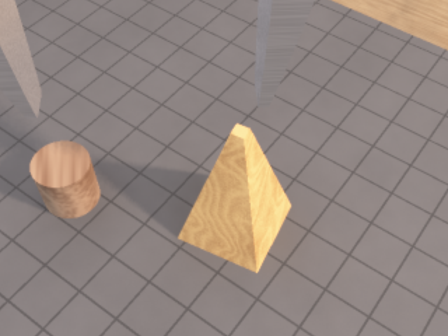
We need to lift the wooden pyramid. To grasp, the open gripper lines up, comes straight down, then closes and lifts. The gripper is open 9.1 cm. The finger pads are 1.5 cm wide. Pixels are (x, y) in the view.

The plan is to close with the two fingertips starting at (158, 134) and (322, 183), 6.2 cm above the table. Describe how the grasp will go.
It's held firmly, and lifts cleanly.
